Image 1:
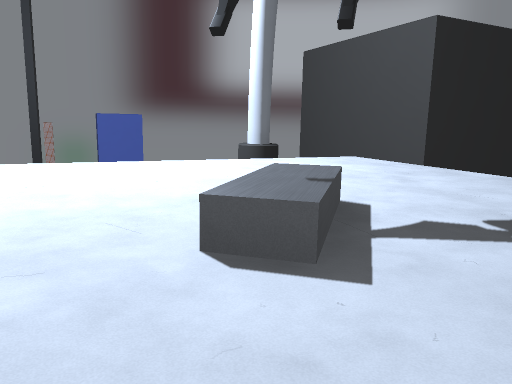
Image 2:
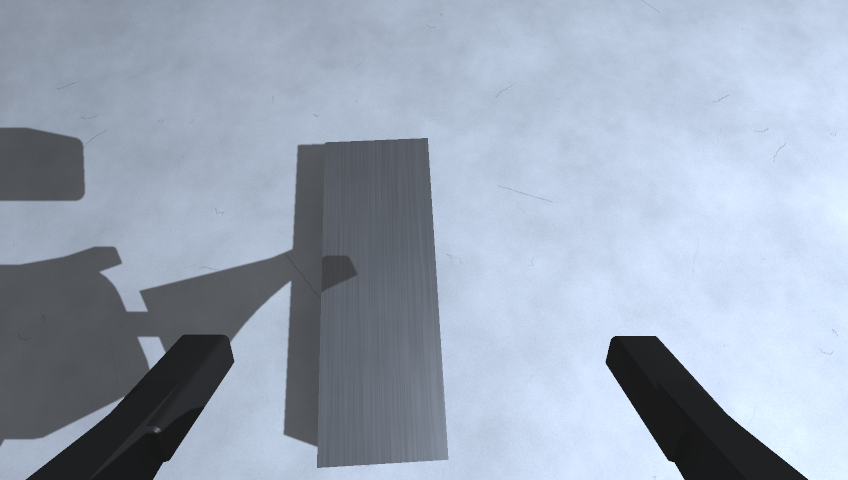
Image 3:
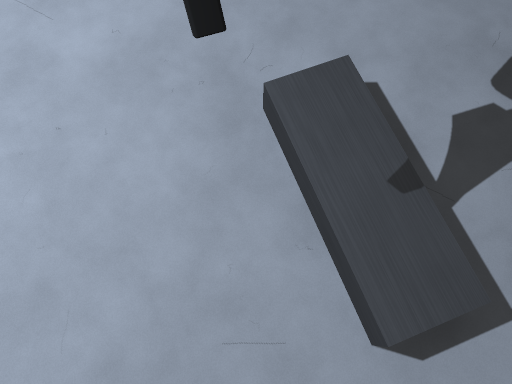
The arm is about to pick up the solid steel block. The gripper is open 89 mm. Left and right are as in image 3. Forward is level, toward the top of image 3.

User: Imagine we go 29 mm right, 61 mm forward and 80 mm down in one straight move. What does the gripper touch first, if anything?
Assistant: Nothing
